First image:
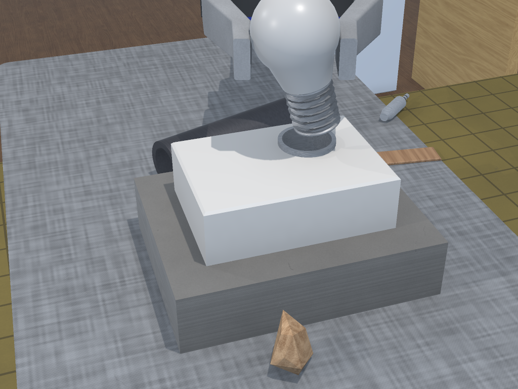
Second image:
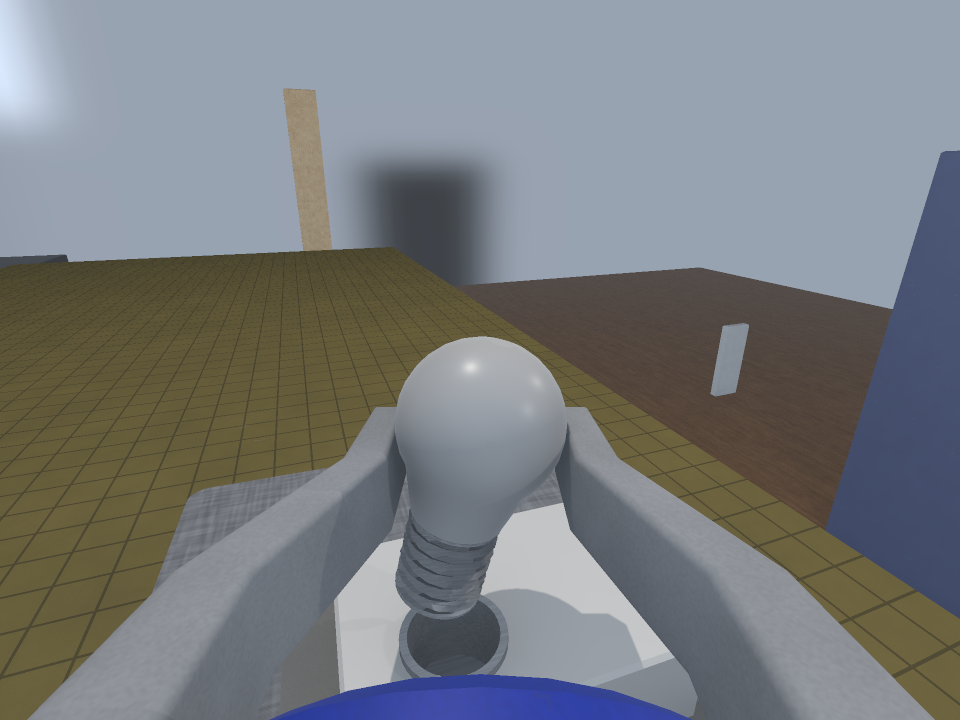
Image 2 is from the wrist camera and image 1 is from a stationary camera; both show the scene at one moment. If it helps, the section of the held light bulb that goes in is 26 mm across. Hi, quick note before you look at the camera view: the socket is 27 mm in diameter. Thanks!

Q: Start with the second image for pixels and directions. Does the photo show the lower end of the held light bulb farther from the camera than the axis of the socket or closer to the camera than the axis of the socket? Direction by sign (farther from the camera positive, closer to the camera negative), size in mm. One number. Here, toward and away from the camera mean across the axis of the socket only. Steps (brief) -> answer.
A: The second image: lower end at [437, 585], socket at [453, 632]
The first image: lower end at [317, 124], socket at [306, 138]
Let g be the gap along the axis, d the offset away from the second image's camera, and s the offset to the right in the second image
s ≈ -4.3 mm
In the second image it looks 12.2 mm out along the axis: 0.65 g + 0.76 d + 0.02 s = 12.2
In the first image it looks 7.6 mm out along the axis: 0.87 g - 0.48 d - 0.07 s = 7.6
Solving: g = 11.8 mm, d = 6.1 mm
Final answer: +6.1
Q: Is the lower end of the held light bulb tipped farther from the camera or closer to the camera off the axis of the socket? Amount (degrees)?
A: Closer, 1°
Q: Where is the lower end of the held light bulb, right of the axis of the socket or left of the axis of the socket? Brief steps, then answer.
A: Lower end at [437, 585], socket at [453, 632]
Gap along the axis ≈ 11.7 mm
Pushed straight in, it lands at [438, 615]
Its miss has a component of 14.6 px left
Scale that way ≈ 3.41 px/mm
Offset = 14.6 / 3.41 = 4.3 mm
Final answer: Left
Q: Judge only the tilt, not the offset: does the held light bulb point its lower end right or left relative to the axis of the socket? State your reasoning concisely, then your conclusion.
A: Lower end at [437, 585]
50 mm back along its center line: [477, 435]
If it were straight, that would be at [431, 434]
The difference has a component of 46.2 px right
At about 3.87 px/mm, that's 46.2 / 3.87 = 11.9 mm
Its tail end leans asin(11.9 / 50) = 14° that way, so its lower end points left
Final answer: Left
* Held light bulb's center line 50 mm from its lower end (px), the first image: [296, 38]
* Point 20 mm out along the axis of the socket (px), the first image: [307, 105]
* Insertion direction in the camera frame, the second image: [0.00, 0.94, 0.35]
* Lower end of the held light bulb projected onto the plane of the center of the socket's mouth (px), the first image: [316, 143]
